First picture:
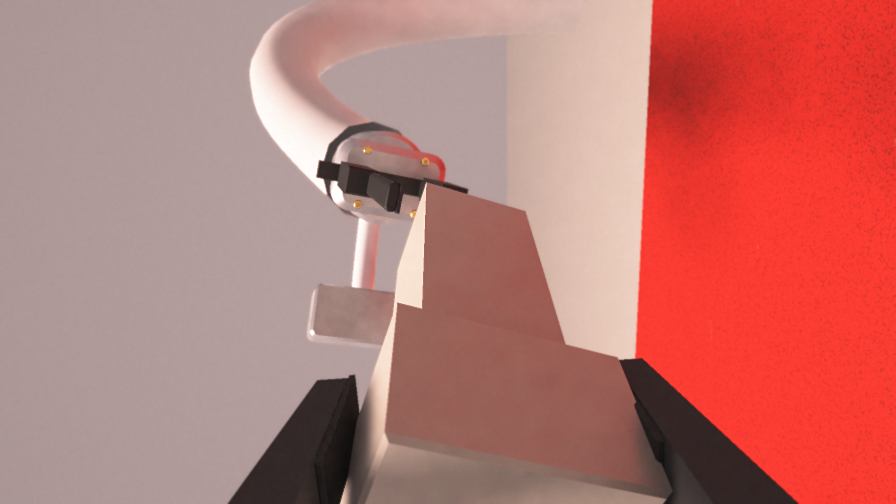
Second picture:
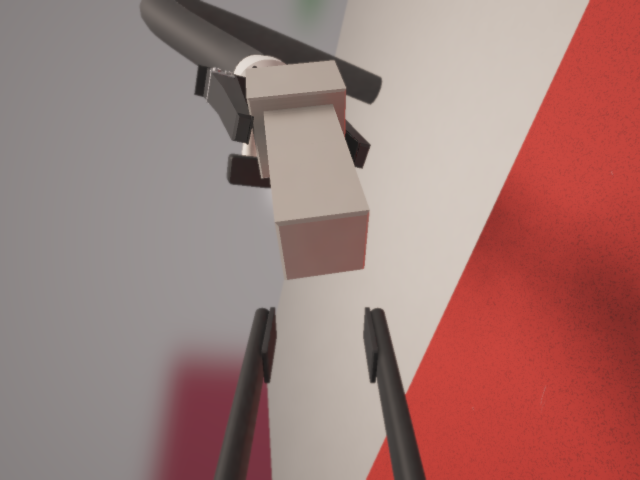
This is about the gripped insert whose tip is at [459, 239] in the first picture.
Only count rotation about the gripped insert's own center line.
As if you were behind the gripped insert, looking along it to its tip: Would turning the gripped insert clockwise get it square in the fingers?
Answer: No
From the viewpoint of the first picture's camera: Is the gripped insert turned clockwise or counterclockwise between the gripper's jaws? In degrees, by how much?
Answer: 22° clockwise
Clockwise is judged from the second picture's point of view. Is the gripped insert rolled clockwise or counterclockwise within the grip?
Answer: Counterclockwise
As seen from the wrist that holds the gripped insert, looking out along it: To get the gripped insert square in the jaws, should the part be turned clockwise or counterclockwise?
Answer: Counterclockwise
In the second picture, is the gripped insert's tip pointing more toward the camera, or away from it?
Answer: Toward
